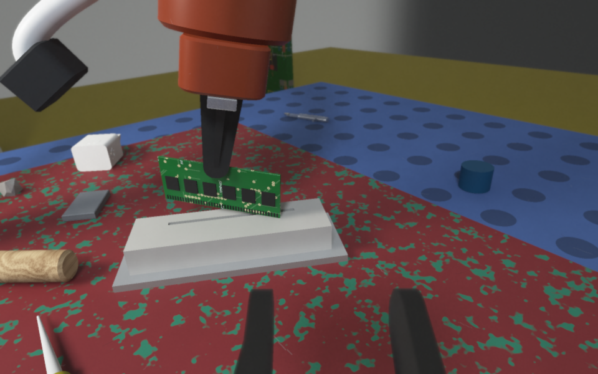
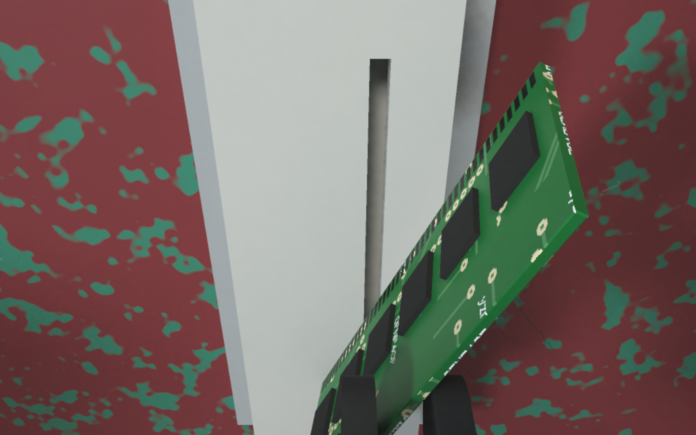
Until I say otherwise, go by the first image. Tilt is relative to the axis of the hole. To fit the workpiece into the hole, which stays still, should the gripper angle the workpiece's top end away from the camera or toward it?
Angle the top end 9 degrees away from the camera.
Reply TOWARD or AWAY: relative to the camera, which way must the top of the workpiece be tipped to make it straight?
AWAY
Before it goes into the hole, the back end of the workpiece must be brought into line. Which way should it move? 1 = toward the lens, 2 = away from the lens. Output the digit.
2
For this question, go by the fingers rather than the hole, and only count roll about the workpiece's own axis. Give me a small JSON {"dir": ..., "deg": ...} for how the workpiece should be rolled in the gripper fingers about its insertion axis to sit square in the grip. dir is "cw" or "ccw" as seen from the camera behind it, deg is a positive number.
{"dir": "ccw", "deg": 23}
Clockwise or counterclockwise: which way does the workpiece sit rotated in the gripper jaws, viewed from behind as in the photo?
Clockwise
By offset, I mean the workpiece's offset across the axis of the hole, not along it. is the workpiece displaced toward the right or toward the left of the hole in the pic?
toward the left
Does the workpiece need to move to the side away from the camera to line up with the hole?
No
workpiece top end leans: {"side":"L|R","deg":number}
{"side":"R","deg":2}
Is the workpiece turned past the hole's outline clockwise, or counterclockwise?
clockwise
